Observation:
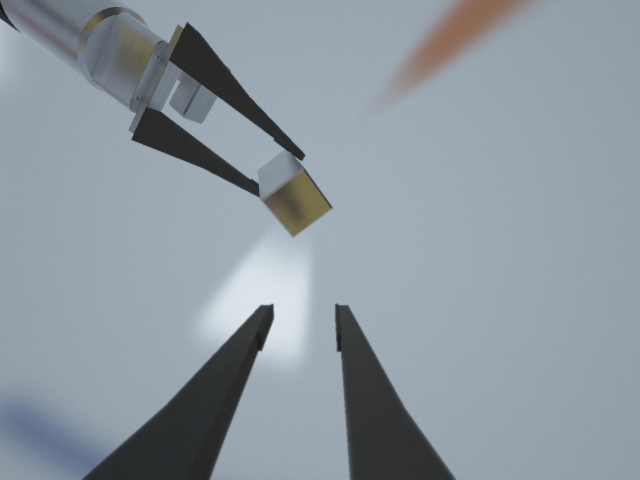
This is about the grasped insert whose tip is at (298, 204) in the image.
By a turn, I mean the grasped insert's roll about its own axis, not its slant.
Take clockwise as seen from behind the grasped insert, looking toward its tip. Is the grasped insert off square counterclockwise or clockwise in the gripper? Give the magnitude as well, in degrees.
19° counterclockwise

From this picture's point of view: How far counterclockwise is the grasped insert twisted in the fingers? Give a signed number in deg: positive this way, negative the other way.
-19

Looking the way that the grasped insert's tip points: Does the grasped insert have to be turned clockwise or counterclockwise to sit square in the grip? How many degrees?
19° clockwise

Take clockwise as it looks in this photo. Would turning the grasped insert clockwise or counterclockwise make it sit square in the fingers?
counterclockwise
